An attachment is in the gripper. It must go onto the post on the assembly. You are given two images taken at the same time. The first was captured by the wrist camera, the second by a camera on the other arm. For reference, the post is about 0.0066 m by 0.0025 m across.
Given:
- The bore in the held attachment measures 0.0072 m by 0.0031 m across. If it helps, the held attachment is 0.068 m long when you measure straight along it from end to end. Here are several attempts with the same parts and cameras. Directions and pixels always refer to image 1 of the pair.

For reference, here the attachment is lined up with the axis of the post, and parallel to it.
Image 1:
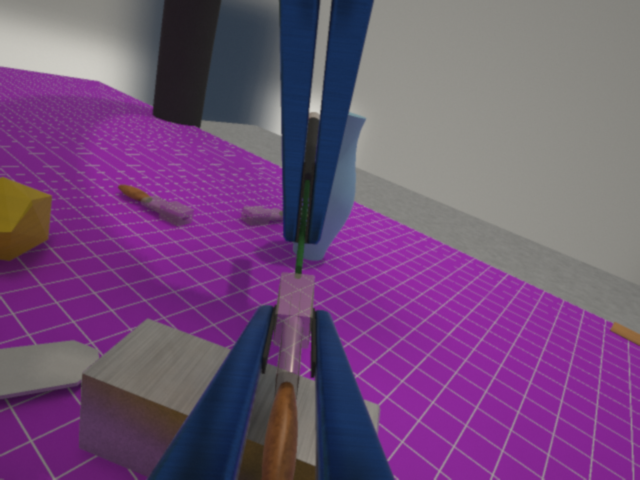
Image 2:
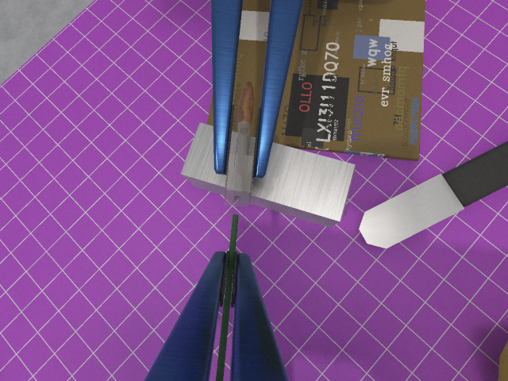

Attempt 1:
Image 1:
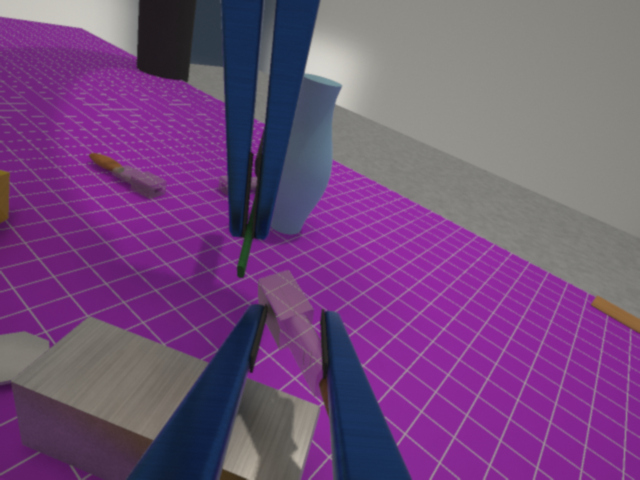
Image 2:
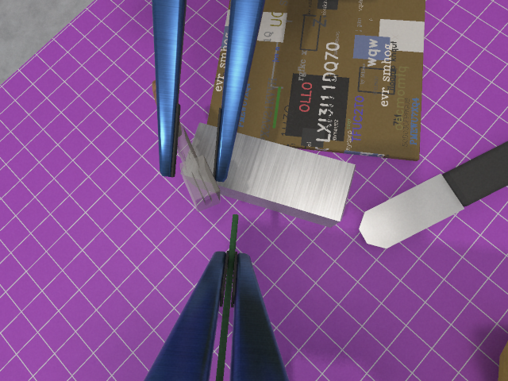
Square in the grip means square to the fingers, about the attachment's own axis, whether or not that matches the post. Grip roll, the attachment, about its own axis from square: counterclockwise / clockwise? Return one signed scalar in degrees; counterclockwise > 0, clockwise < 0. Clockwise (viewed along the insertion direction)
1
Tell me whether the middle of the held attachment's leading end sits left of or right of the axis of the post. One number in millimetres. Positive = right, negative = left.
12.1
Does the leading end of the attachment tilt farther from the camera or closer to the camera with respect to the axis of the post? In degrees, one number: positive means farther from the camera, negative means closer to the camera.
10
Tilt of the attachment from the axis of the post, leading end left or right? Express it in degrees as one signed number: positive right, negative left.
-29
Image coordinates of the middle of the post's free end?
(240, 272)
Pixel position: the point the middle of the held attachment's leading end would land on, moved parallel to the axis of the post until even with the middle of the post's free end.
(275, 276)

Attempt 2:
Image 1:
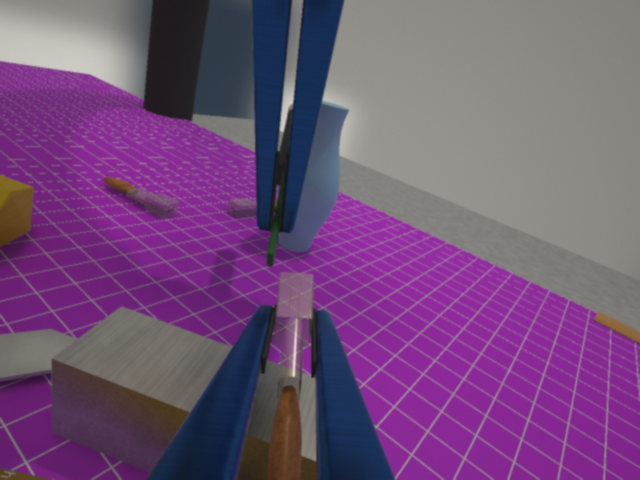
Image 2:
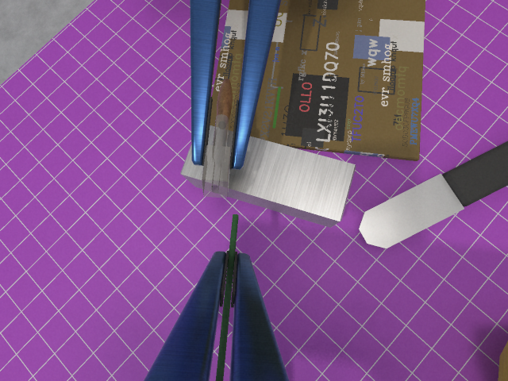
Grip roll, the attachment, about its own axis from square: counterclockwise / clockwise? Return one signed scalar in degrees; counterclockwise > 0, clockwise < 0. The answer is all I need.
0
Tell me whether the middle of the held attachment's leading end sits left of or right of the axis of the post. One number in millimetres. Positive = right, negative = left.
10.2
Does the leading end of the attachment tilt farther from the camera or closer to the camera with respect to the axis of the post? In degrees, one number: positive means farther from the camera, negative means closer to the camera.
-3
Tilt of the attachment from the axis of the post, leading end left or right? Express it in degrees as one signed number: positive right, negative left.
-2
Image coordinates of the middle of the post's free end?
(270, 260)
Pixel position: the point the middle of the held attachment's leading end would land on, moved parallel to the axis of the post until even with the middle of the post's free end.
(297, 263)
